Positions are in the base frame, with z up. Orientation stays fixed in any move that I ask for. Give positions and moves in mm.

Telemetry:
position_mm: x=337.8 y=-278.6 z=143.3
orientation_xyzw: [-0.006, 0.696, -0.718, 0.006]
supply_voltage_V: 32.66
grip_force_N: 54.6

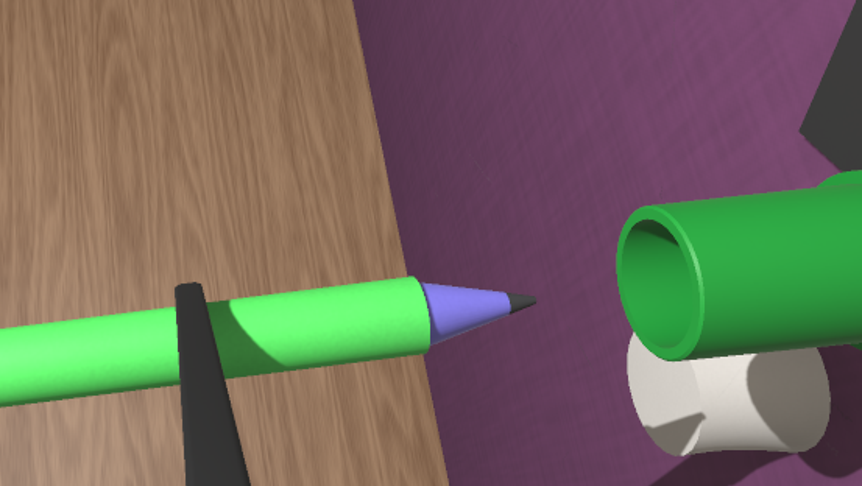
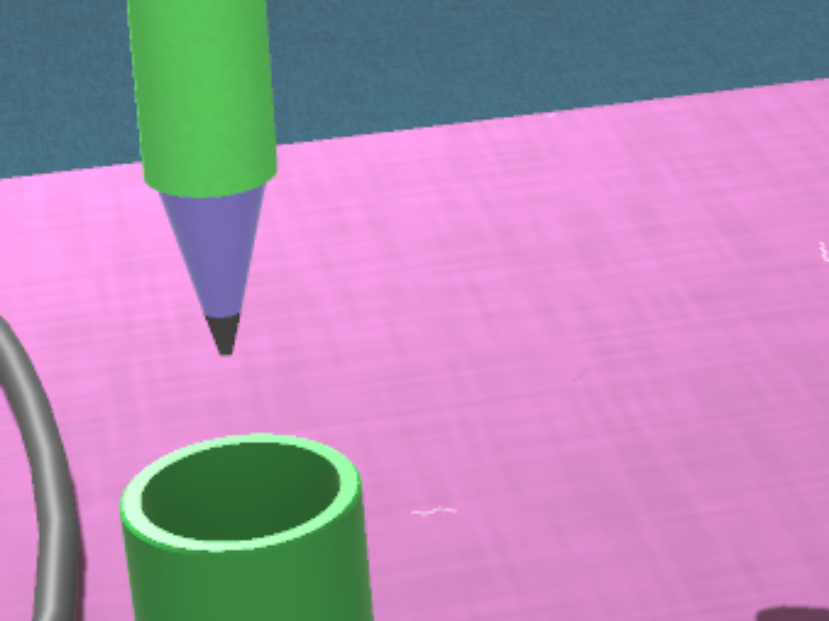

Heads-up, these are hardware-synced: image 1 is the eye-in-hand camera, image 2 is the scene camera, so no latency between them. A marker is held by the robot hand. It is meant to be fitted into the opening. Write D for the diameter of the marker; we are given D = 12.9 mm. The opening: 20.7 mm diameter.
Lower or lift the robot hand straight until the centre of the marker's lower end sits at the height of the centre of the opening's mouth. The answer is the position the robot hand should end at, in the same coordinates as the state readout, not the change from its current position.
x=337.8 y=-278.6 z=125.6
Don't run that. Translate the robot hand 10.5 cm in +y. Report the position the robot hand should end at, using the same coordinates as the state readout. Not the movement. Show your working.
Now at x=337.8 y=-278.6 z=143.3
Move by x=0.0 y=105.0 z=0.0
x: 337.8 + 0.0 = 337.8
y: -278.6 + 105.0 = -173.6
z: 143.3 + 0.0 = 143.3
So: x=337.8 y=-173.6 z=143.3
